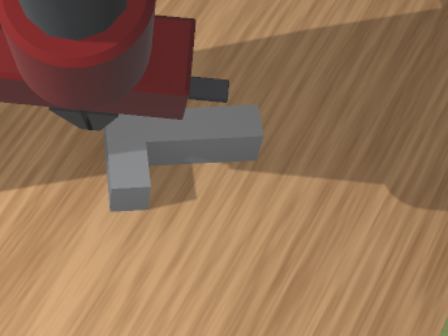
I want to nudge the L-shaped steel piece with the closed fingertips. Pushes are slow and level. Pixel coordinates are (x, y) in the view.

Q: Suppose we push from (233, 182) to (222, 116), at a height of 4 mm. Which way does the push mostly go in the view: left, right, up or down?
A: up

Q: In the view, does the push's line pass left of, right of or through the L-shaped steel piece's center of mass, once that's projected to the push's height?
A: Right of it

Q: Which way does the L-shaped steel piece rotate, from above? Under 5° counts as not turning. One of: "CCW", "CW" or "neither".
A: CCW
